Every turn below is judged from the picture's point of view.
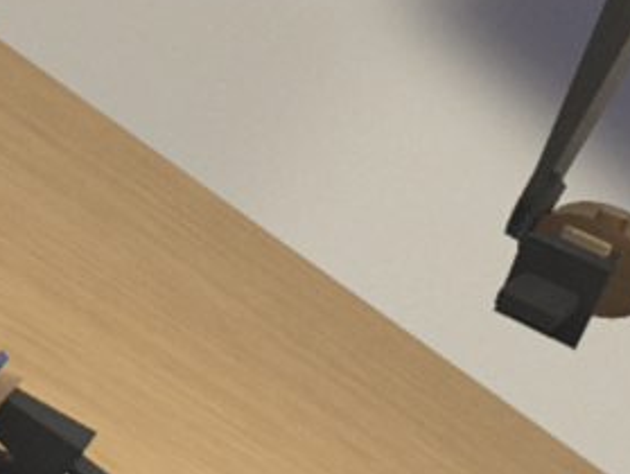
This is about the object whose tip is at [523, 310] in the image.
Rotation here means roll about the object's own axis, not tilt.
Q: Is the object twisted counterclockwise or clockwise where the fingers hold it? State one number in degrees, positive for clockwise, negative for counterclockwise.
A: -6
